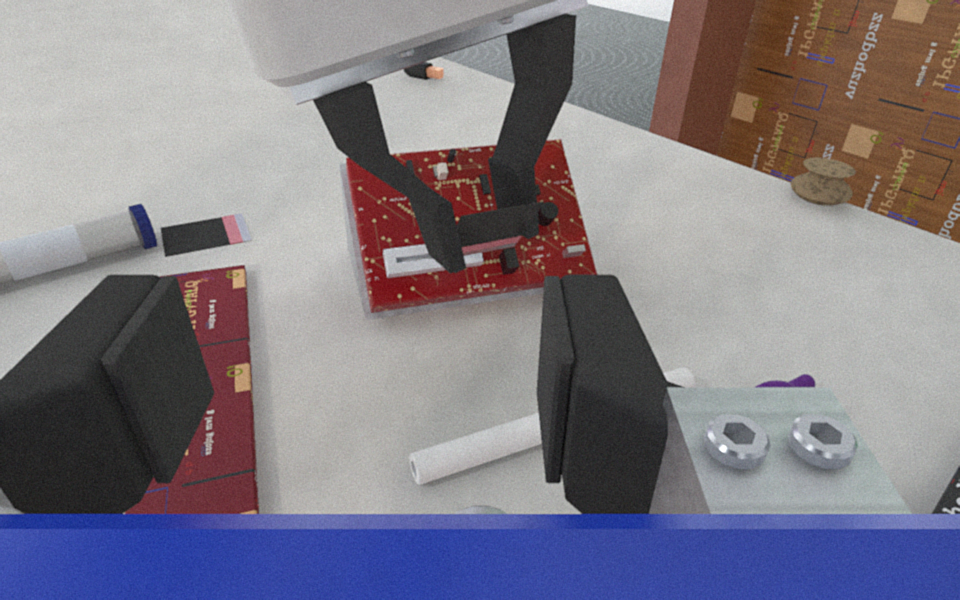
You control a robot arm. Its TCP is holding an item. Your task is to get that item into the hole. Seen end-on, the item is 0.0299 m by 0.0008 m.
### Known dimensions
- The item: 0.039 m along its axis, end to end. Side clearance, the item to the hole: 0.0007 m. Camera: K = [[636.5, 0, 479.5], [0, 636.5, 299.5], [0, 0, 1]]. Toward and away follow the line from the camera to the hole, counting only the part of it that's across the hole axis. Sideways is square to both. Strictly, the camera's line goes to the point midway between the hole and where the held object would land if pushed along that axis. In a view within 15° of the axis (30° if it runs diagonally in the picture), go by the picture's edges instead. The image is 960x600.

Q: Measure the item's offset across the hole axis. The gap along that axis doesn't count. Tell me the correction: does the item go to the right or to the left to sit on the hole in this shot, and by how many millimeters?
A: To the left, 16 millimeters
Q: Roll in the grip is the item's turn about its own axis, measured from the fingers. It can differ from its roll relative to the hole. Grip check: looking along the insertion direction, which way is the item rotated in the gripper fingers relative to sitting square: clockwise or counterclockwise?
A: Clockwise
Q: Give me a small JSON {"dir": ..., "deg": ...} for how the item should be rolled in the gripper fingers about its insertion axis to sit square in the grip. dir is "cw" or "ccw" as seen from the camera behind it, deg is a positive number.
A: {"dir": "ccw", "deg": 13}
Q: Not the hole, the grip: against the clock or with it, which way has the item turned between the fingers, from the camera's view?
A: with
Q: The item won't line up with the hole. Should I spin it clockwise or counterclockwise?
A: Spin it 4° clockwise.
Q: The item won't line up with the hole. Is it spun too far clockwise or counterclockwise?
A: It's spun 4° too far counterclockwise.
